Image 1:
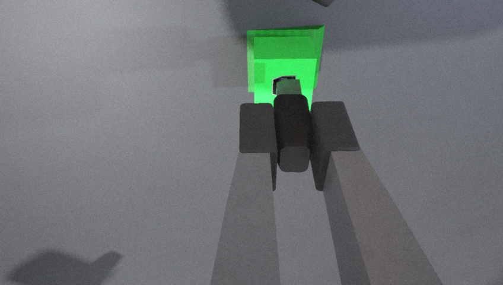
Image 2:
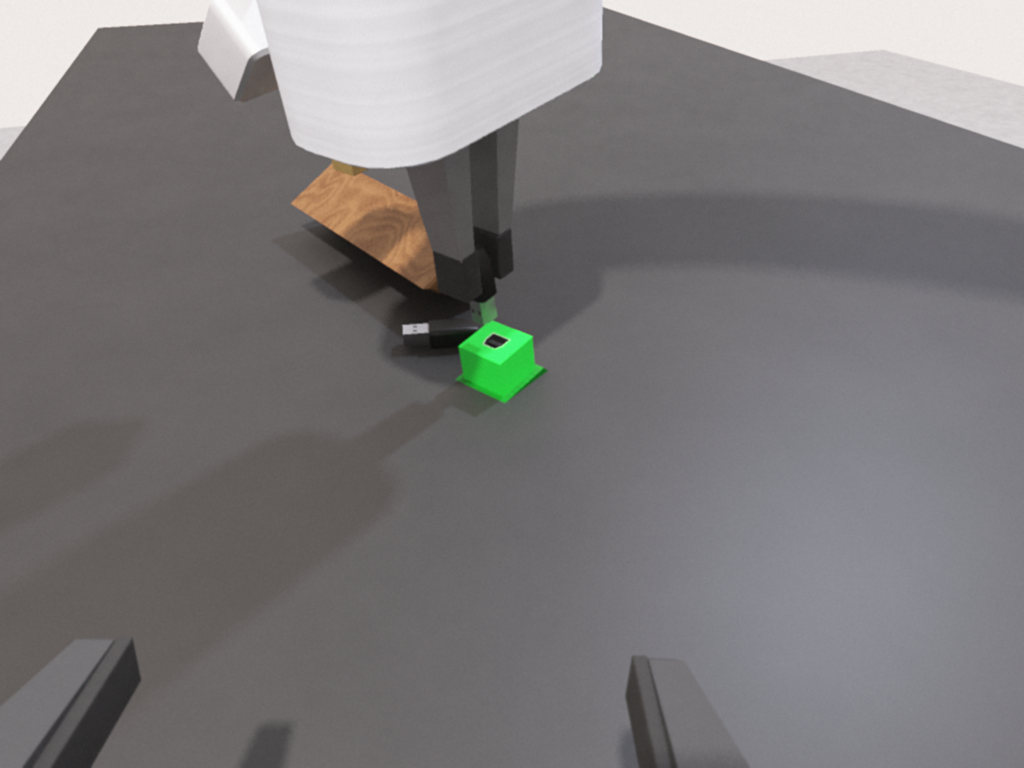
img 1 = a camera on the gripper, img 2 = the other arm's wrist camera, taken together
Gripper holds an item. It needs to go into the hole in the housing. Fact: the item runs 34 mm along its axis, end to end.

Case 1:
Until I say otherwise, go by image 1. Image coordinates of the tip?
[287, 89]
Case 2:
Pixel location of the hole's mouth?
[283, 86]
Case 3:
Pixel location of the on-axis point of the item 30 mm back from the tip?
[293, 150]
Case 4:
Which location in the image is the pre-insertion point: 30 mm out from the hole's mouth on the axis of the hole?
[290, 142]
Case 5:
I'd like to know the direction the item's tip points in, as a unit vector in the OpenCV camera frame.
[0.03, -0.65, 0.76]
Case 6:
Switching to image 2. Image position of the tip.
[484, 318]
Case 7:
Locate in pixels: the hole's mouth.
[495, 341]
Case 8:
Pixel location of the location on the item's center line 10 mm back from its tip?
[480, 298]
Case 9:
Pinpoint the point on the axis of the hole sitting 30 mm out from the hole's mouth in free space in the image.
[487, 279]
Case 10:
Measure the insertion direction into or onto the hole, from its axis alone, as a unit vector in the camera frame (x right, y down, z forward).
[0.09, 0.75, 0.65]
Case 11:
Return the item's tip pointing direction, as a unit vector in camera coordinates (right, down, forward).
[0.13, 0.75, 0.65]
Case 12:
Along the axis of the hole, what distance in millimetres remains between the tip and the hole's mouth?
9.3 mm
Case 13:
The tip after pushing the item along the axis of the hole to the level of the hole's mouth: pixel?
[486, 337]
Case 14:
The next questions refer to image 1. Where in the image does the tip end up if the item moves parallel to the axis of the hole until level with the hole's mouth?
[285, 74]
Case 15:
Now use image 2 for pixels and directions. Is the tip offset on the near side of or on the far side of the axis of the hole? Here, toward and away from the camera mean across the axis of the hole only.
far side
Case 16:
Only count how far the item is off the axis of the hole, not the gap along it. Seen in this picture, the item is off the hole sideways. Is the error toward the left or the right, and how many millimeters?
Toward the left, 3.3 mm
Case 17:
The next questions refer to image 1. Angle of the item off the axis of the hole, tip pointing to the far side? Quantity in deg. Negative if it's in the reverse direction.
2
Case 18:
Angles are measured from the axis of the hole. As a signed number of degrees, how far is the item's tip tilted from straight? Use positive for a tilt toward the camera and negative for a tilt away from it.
-2°
